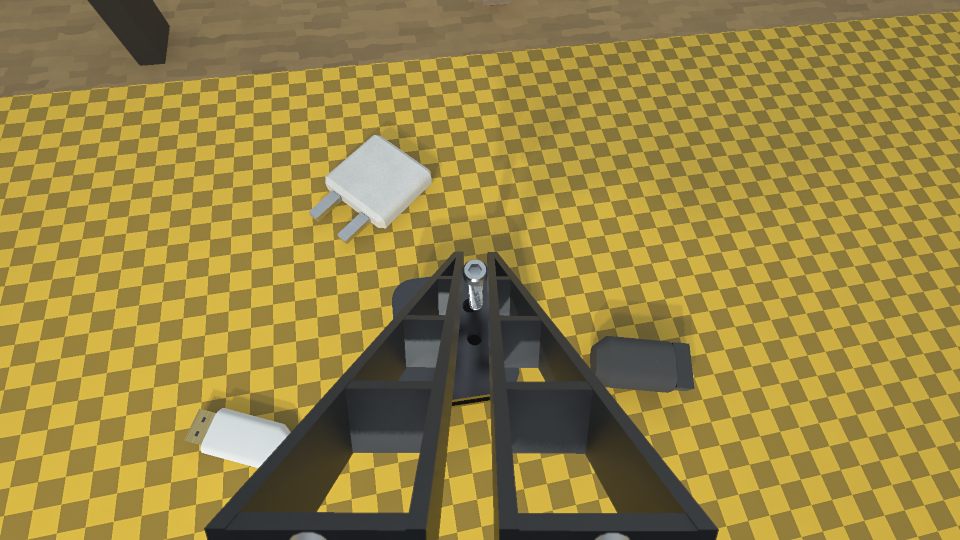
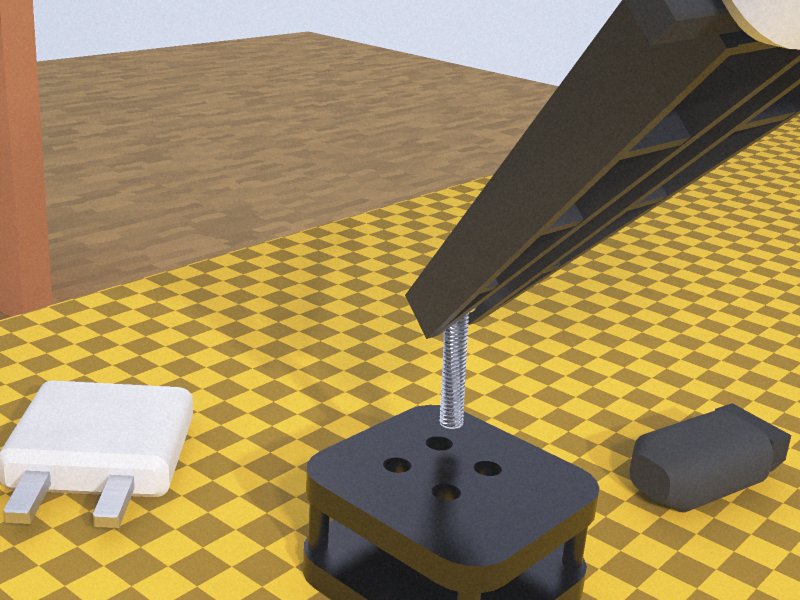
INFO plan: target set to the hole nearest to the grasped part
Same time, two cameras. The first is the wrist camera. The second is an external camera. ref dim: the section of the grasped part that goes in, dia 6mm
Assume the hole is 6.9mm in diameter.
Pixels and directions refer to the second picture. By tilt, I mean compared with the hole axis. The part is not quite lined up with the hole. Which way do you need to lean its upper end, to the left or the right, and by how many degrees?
To the right, 2°
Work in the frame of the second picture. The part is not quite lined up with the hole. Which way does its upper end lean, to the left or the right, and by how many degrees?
To the left, 2°
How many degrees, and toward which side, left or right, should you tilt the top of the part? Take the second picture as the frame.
2 degrees, right
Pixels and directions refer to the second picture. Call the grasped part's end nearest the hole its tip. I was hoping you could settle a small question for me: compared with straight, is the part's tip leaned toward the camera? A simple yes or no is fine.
No
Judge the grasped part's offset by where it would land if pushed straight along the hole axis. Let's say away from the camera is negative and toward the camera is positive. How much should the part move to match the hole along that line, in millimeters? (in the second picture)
+1.1 mm
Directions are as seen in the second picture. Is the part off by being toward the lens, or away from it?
Away from the lens, 1.1 mm.
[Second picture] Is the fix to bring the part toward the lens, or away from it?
Toward the lens, 1.1 mm.
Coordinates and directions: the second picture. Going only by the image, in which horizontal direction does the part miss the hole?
Rightward
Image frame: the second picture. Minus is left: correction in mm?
-2.6 mm
